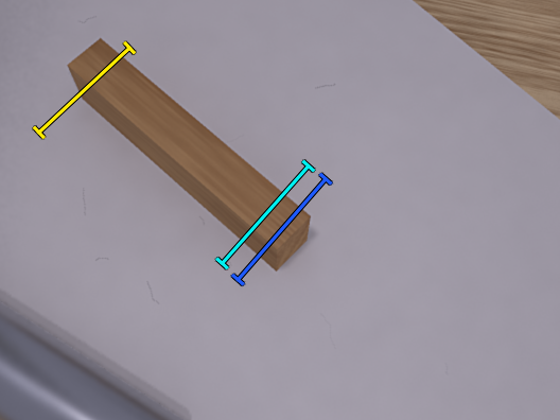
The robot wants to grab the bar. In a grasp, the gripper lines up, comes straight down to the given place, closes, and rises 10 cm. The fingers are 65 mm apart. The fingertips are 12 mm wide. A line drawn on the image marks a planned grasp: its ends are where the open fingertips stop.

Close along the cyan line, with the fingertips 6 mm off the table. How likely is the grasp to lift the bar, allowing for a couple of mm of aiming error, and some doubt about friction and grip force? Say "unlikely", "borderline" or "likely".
likely
